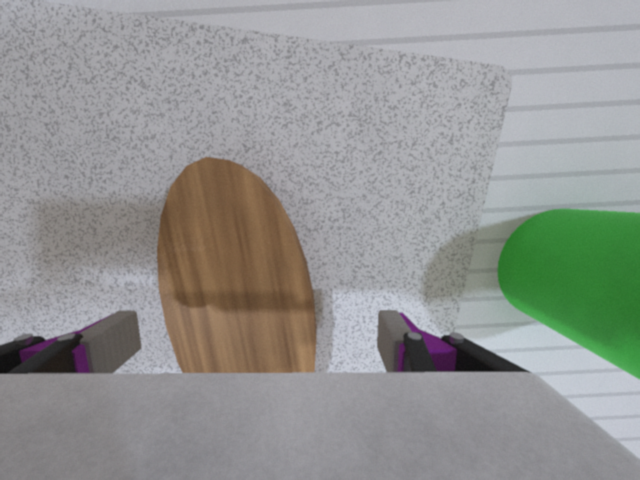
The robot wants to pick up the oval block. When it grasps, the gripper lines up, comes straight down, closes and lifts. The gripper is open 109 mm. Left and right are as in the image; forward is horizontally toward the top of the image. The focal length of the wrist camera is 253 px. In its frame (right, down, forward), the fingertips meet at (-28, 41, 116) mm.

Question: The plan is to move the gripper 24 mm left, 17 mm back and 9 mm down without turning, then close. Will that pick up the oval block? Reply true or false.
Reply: false

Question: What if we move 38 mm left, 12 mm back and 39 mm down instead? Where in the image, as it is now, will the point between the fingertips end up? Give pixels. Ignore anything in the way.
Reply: (213, 313)

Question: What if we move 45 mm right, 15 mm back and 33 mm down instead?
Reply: (347, 324)

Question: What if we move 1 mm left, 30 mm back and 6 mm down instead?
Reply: (261, 378)

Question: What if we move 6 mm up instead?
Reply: (255, 336)

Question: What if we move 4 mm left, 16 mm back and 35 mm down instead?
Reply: (266, 323)
